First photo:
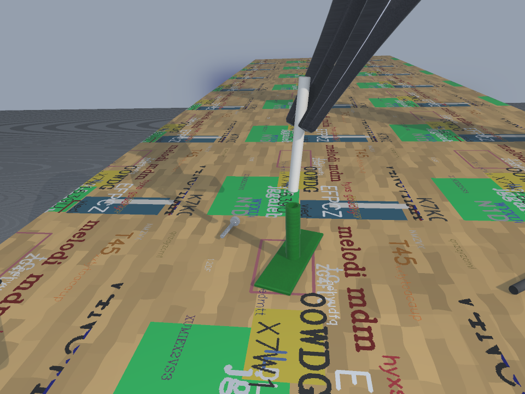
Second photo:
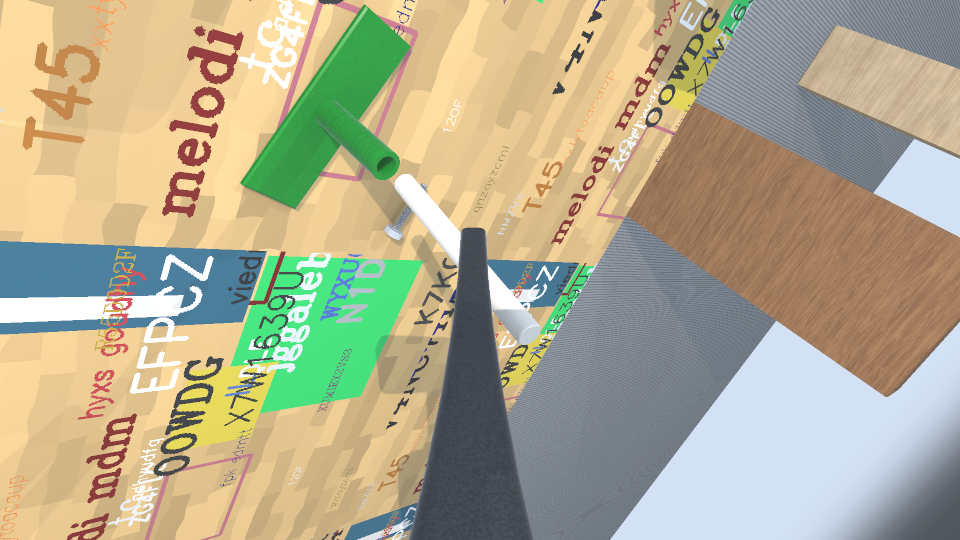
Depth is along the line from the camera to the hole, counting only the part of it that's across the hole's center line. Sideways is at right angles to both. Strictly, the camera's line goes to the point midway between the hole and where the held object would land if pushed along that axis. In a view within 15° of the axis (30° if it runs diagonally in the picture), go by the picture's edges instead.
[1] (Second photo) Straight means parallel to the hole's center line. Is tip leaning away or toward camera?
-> away

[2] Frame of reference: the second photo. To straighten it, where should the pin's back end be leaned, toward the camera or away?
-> It should be leaned away from the camera.

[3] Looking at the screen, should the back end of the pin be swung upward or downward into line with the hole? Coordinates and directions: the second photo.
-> upward
